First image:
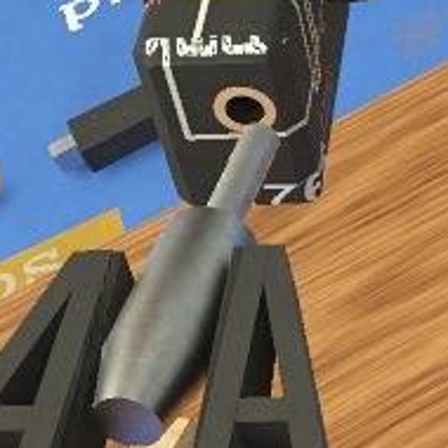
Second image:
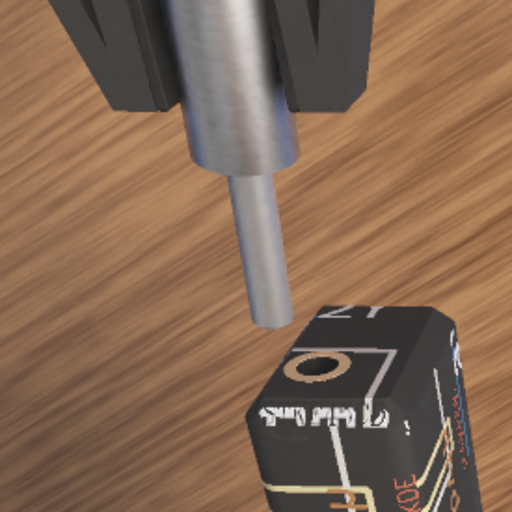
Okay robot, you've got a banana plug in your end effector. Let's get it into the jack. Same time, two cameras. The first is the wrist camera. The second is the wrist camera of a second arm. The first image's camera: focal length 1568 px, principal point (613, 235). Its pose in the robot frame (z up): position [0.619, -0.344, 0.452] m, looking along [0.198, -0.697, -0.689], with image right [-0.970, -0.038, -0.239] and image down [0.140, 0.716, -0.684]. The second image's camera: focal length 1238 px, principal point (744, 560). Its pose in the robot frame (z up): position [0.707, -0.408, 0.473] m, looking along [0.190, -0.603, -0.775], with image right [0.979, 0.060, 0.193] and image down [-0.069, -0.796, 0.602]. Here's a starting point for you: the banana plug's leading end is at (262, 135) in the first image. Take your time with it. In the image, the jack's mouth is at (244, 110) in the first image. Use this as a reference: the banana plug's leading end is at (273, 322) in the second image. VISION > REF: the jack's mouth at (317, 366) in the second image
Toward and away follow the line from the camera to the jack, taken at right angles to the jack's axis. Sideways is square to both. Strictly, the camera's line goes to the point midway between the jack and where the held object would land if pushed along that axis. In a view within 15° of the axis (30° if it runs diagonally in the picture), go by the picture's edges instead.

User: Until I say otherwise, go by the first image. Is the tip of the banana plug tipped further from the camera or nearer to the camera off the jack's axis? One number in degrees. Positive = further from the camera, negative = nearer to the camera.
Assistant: 4
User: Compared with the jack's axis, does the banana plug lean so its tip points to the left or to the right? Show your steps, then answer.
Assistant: Tip at (262, 135)
30 mm back along its center line: (172, 327)
If it were straight, that would be at (219, 354)
The difference has a component of 51.5 px to the left
At about 11.17 px/mm, that's 51.5 / 11.17 = 4.6 mm
Its back end leans asin(4.6 / 30) = 9° that way, so its tip points to the right
Answer: Right
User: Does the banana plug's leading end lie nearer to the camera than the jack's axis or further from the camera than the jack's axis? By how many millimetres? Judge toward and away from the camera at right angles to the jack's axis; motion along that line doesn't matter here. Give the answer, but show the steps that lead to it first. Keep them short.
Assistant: The first image: tip at (262, 135), jack at (244, 110)
The second image: tip at (273, 322), jack at (317, 366)
Let g be the gap along the axis, d the offset away from the first image's camera, and s the offset to the right in the first image
s ≈ 2.4 mm
In the first image it looks 2.2 mm out along the axis: 0.68 g + 0.73 d - 0.01 s = 2.2
In the second image it looks -3.2 mm across the axis (right is positive): 0.66 d - 0.75 s = -3.2
Solving: g = 5.5 mm, d = -2.1 mm
Answer: 2.1 mm nearer
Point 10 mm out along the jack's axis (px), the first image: (231, 174)
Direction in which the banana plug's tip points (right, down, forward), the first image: [0.11, -0.64, 0.76]
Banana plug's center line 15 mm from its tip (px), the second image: (250, 182)
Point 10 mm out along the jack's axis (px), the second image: (297, 275)
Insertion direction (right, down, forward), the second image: [0.00, 0.81, 0.59]
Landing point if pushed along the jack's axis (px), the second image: (285, 371)
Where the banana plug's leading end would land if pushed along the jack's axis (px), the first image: (269, 100)
